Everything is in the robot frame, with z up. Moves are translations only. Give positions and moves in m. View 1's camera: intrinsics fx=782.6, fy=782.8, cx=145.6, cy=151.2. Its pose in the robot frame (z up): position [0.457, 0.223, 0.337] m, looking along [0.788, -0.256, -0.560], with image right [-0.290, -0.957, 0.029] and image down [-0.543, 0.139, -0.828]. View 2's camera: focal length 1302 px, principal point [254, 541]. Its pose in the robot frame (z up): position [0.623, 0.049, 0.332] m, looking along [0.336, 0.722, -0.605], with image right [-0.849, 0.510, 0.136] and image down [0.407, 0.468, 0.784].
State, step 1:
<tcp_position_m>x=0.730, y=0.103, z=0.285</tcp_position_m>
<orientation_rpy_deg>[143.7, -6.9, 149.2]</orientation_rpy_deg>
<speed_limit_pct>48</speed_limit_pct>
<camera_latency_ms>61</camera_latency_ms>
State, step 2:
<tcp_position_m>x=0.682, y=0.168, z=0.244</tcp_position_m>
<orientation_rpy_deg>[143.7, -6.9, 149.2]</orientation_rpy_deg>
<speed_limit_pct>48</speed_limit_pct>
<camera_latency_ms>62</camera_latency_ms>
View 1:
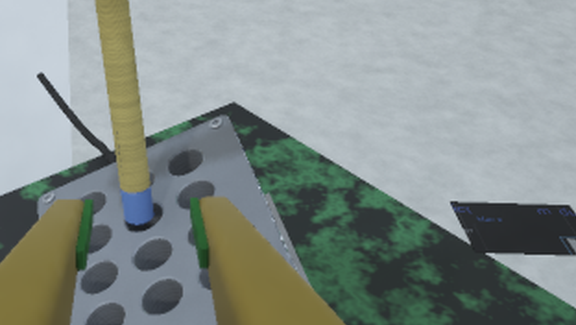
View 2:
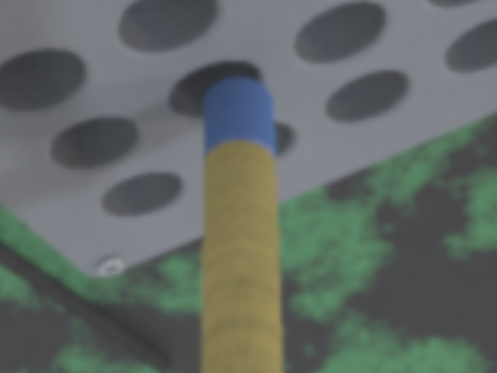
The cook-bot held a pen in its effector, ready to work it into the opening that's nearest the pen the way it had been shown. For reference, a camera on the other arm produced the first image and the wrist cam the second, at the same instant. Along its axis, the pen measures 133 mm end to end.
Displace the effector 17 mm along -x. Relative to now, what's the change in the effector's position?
x=-0.017, y=0.000, z=0.000
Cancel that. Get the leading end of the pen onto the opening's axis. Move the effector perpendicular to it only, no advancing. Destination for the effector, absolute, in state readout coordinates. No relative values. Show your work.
Now at x=0.682, y=0.168, z=0.244
Move by x=0.003, y=-0.002, z=0.001
x: 0.682 + 0.003 = 0.685
y: 0.168 - 0.002 = 0.166
z: 0.244 + 0.001 = 0.245
=> x=0.685, y=0.166, z=0.245
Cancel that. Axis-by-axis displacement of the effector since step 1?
x=-0.048, y=0.065, z=-0.041
